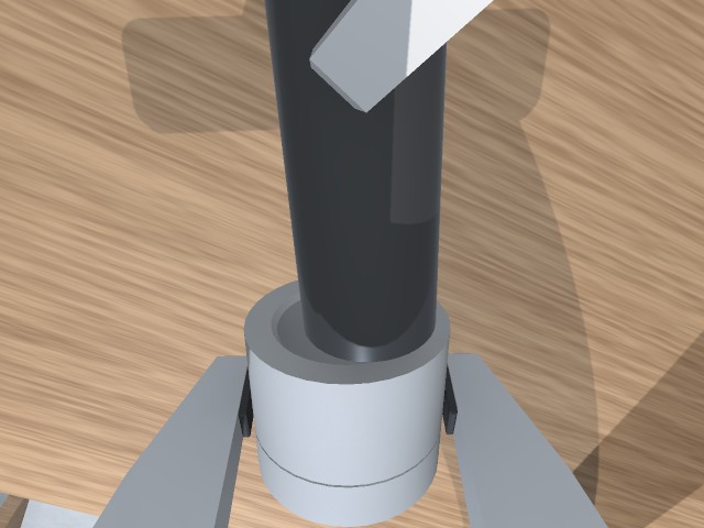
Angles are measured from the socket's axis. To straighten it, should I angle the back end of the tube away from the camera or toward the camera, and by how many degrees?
Away from the camera, 4 degrees
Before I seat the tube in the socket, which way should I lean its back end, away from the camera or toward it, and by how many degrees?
Away from the camera, by 4 degrees.
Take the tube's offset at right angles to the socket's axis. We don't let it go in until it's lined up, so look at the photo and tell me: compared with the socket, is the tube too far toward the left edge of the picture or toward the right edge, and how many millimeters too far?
Toward the right edge, 4.6 mm
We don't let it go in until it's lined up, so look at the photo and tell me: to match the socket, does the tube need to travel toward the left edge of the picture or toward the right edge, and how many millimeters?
Toward the left edge, 4.6 mm
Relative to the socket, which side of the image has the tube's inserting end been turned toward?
Right
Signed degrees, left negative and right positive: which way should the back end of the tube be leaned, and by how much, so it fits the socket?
+3°
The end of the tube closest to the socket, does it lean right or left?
It leans right.
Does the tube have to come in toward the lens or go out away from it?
out
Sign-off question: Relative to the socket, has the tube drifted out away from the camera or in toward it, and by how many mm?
In toward the camera, 11.8 mm
